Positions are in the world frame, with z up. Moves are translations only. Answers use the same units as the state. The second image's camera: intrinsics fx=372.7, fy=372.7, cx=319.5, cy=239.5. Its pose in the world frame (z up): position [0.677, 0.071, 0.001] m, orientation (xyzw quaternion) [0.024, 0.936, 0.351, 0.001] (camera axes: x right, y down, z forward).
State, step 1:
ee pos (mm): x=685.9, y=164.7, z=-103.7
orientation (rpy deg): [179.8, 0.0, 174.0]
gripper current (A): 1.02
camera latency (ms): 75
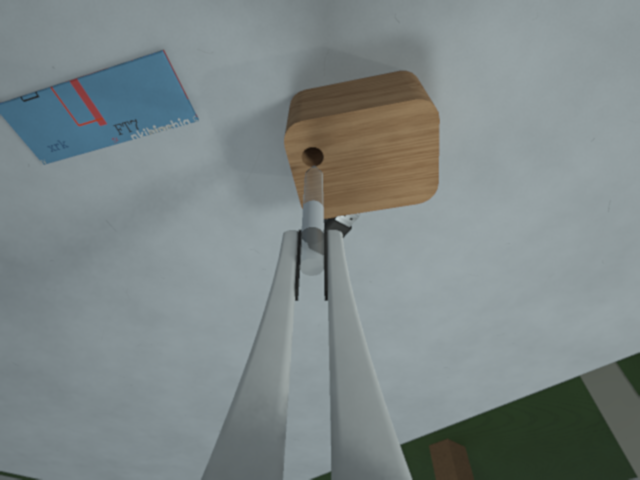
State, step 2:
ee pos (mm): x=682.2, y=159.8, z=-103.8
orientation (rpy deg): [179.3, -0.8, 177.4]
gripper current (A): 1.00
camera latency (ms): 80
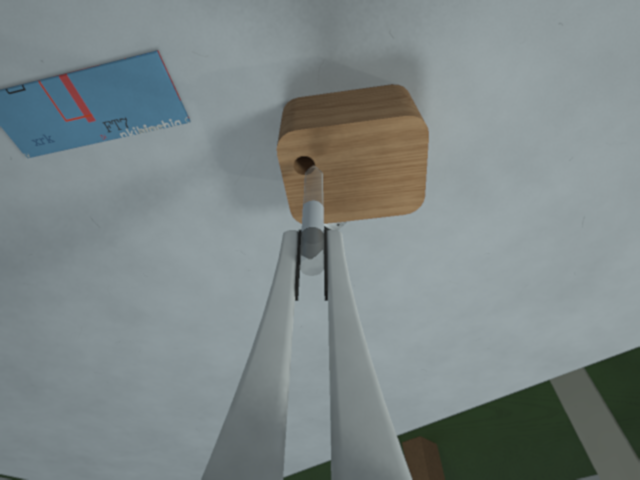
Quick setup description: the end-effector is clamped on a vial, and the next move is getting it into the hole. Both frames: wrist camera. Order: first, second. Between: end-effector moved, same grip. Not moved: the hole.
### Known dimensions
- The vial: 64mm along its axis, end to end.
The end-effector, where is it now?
x=682.2, y=159.8, z=-103.8
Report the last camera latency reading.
80 ms
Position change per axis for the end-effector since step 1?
x=-3.7, y=-4.9, z=-0.1
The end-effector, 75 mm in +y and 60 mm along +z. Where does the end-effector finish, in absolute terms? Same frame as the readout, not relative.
x=682.2, y=234.8, z=-43.8
